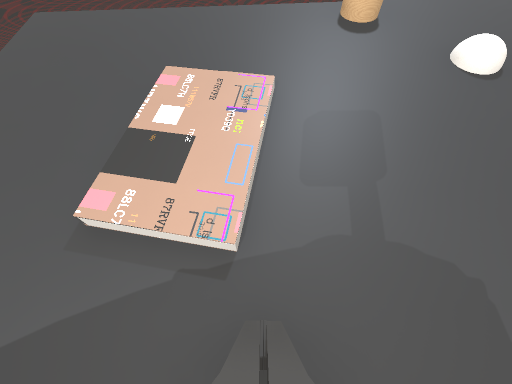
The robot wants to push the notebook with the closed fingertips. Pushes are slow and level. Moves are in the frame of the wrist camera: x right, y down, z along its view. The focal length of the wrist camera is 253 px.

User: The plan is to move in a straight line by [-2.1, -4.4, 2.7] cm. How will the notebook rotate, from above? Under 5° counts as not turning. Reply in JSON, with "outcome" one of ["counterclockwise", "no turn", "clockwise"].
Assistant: {"outcome": "no turn"}
